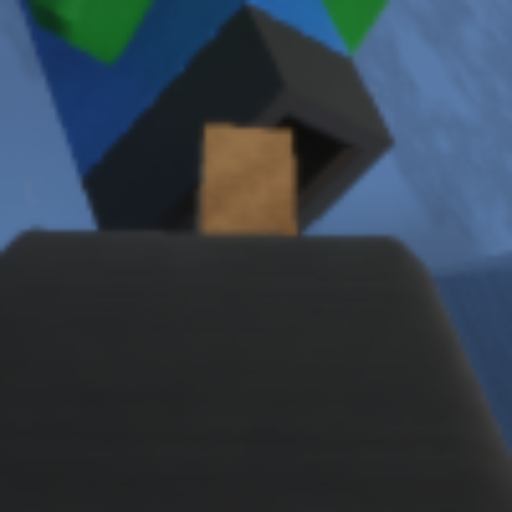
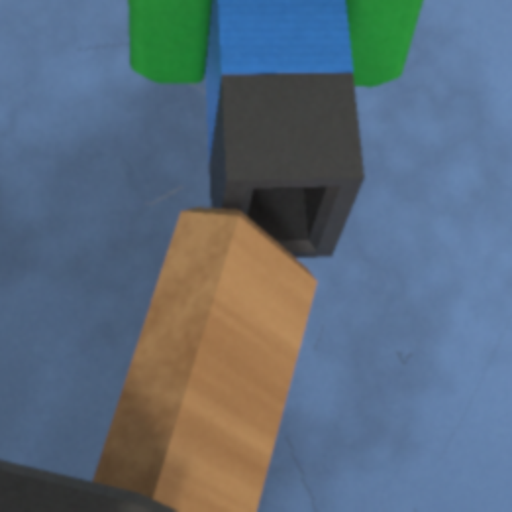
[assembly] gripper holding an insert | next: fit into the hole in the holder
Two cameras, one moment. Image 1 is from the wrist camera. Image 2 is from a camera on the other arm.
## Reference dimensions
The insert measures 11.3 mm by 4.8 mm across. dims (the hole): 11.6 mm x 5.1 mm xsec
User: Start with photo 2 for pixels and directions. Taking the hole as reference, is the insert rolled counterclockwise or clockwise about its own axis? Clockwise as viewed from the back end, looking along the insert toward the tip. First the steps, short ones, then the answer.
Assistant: Across its tip, its midline runs from (233, 236) to (274, 240)
Matched to the hole, that would run from (230, 231) to (277, 245)
So it's rolled about 35° counterclockwise
Final answer: counterclockwise
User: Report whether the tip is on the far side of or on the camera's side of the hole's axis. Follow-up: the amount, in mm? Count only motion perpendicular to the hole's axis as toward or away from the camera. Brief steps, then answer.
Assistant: Photo 2: tip at (253, 238), hole at (283, 221)
Photo 1: tip at (238, 203), hole at (252, 206)
Let g be the gap along the axis, d the offset away from photo 2's camera, and s the offset to the right in photo 2
s ≈ -2.2 mm
In photo 2 it looks 1.0 mm out along the axis: 0.94 g + 0.35 d = 1.0
In photo 1 it looks -0.7 mm across the axis (right is positive): -0.79 d + 0.62 s = -0.7
Solving: g = 1.4 mm, d = -0.8 mm
Final answer: camera's side, 0.8 mm
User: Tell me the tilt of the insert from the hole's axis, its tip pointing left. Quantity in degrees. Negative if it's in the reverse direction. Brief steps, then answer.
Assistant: Tip at (253, 238)
10 mm back along its center line: (211, 381)
If it were straight, that would be at (262, 385)
The difference has a component of 50.7 px left
At about 15.19 px/mm, that's 50.7 / 15.19 = 3.3 mm
Its back end leans asin(3.3 / 10) = 19° that way, so its tip points right
Final answer: -19
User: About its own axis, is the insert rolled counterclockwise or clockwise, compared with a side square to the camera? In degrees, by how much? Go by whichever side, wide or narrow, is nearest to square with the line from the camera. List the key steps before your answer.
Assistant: Across its tip, its midline runs from (233, 236) to (274, 240)
Square to the camera, that would run from (230, 231) to (277, 245)
So it's rolled about 36° counterclockwise
Final answer: counterclockwise, 36°
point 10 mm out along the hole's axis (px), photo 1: (306, 331)
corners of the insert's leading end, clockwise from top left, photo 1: (216, 128), (278, 133), (259, 274), (200, 270)
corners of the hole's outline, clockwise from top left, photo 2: (254, 191), (330, 190), (308, 248), (241, 250)
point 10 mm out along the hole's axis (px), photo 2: (293, 365)
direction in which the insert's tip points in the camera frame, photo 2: [0.28, -0.83, 0.48]
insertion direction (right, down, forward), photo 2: [-0.06, -0.84, 0.53]
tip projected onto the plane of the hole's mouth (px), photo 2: (252, 219)
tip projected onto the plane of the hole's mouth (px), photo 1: (231, 187)
